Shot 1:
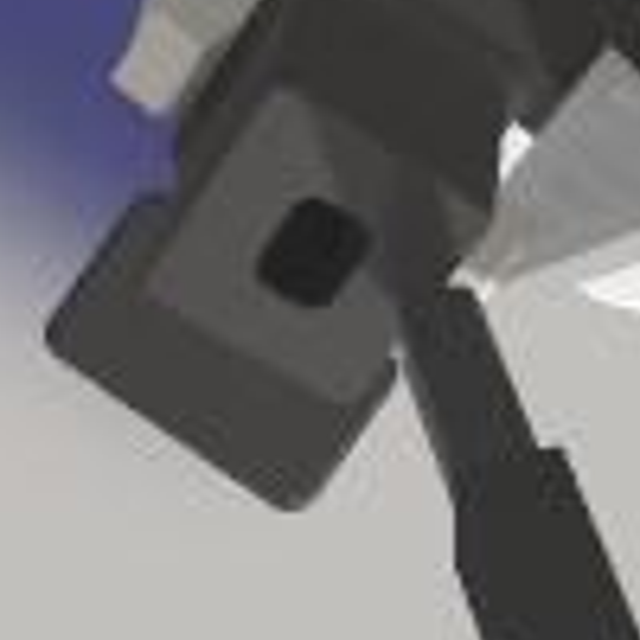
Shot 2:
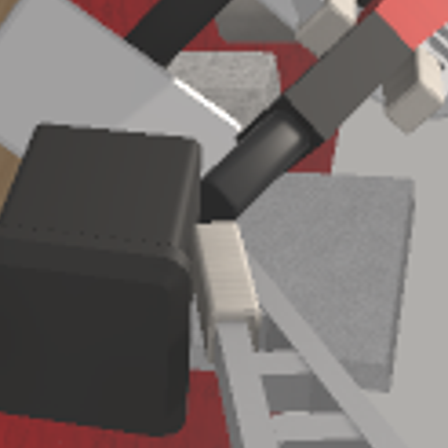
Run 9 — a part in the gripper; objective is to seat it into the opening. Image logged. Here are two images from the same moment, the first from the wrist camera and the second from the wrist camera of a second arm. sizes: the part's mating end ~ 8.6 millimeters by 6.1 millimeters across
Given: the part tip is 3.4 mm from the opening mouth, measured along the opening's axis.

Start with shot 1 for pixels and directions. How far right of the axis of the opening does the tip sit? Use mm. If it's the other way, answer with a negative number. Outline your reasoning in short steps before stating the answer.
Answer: Tip at (436, 326), opening at (312, 254)
Gap along the axis ≈ 3.4 mm
Pushed straight in, it lands at (440, 301)
Its miss has a component of 134.8 px right
Scale that way ≈ 13.57 px/mm
Offset = 134.8 / 13.57 = 9.9 mm
=> 9.9
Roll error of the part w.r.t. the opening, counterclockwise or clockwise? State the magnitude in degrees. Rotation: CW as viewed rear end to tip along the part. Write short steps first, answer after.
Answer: Across its tip, its midline runs from (398, 334) to (474, 317)
Matched to the opening, that would run from (404, 317) to (468, 334)
So it's rolled about 36° counterclockwise
=> counterclockwise, 36 deg
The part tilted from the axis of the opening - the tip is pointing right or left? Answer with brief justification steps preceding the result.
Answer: Tip at (436, 326)
20 mm back along its center line: (518, 536)
If it were straight, that would be at (410, 493)
The difference has a component of 116.9 px right
At about 14.96 px/mm, that's 116.9 / 14.96 = 7.8 mm
Its rear end leans asin(7.8 / 20) = 23° that way, so its tip points left
=> left
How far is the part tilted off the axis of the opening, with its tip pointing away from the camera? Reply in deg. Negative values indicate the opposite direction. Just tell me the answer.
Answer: -10
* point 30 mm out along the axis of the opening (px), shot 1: (248, 506)
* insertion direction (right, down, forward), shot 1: [0.05, -0.62, 0.78]
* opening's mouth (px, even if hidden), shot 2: (117, 204)
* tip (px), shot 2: (205, 211)
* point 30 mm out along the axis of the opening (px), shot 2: (156, 69)
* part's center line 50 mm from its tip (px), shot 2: (389, 31)
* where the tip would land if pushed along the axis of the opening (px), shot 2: (201, 229)
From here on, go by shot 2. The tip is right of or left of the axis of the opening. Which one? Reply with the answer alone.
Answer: right
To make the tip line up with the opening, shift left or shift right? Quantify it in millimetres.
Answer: left, 10.1 mm
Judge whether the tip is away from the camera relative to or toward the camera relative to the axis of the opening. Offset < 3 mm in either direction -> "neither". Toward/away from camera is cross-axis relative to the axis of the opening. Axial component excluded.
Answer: neither
